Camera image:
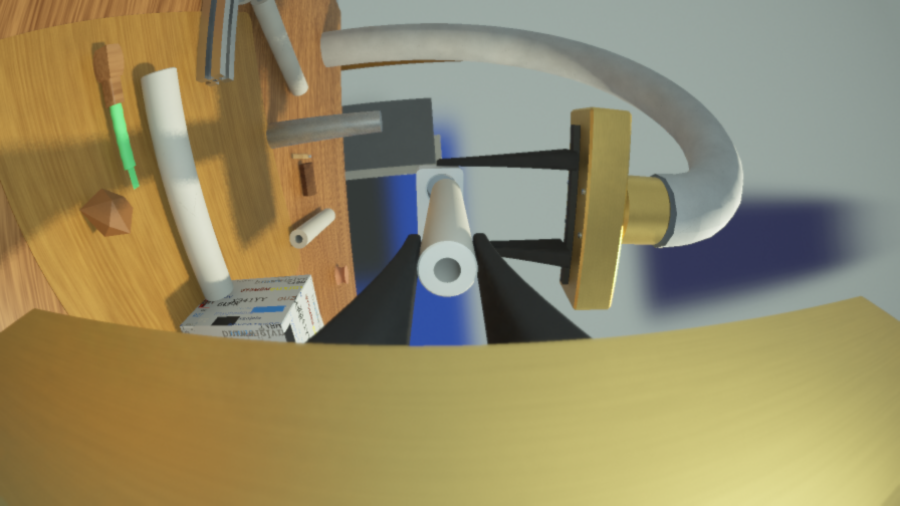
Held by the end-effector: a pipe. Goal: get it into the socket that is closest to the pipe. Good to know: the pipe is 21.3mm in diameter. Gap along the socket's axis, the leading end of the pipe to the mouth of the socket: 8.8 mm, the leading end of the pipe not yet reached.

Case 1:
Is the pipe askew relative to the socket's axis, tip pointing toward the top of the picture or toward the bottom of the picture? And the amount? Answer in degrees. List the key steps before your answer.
Tip at [446, 193]
50 mm back along its center line: [446, 210]
If it were straight, that would be at [452, 208]
The difference has a component of 1.3 px toward the bottom of the picture
At about 1.68 px/mm, that's 1.3 / 1.68 = 0.8 mm
Its rear end leans asin(0.8 / 50) = 1° that way, so its tip points toward the top of the picture
=> up, 1°
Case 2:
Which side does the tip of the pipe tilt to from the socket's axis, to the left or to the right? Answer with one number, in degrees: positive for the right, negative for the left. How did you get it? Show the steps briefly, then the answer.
Tip at [446, 193]
50 mm back along its center line: [446, 210]
If it were straight, that would be at [452, 208]
The difference has a component of 5.7 px to the left
At about 1.73 px/mm, that's 5.7 / 1.73 = 3.3 mm
Its rear end leans asin(3.3 / 50) = 4° that way, so its tip points to the right
=> 4
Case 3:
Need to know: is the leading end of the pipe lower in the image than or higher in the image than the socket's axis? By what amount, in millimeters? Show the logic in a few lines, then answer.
Tip at [446, 193], socket at [441, 189]
Gap along the axis ≈ 8.8 mm
Pushed straight in, it lands at [445, 191]
Its miss has a component of 1.6 px toward the bottom of the picture
Scale that way ≈ 1.34 px/mm
Offset = 1.6 / 1.34 = 1.2 mm
=> lower, 1.2 mm
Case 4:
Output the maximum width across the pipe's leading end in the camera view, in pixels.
30 px
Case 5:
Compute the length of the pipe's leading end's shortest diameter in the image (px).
29 px
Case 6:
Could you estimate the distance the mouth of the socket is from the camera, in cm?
26.7 cm
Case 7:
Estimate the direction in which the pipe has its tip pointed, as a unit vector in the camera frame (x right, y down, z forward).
[-0.01, -0.35, 0.94]
